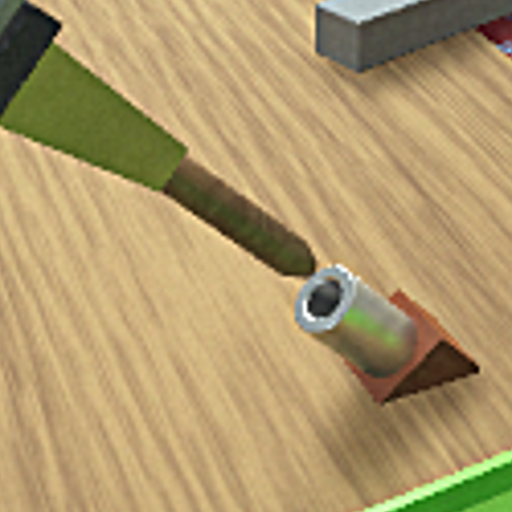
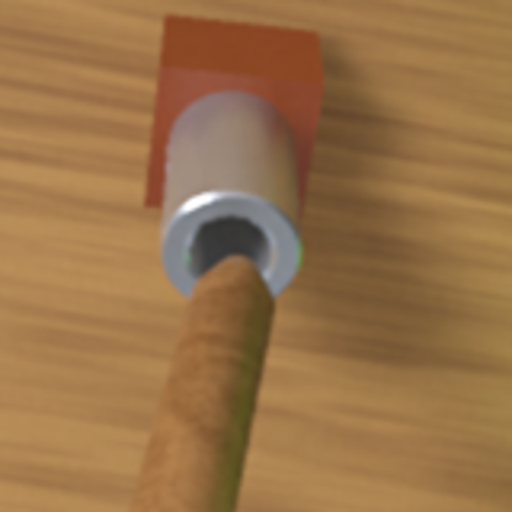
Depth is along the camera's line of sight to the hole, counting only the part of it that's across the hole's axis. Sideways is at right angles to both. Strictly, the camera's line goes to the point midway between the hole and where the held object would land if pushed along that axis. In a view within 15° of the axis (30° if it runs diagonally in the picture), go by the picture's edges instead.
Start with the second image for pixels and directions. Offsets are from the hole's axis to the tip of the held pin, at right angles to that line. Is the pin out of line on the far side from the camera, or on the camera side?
On the camera side, 3.7 mm.

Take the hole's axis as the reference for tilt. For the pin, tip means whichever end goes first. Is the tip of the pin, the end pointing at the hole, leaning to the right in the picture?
Yes

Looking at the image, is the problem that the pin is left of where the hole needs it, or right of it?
It's right of it.

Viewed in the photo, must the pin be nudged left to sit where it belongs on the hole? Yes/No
Yes
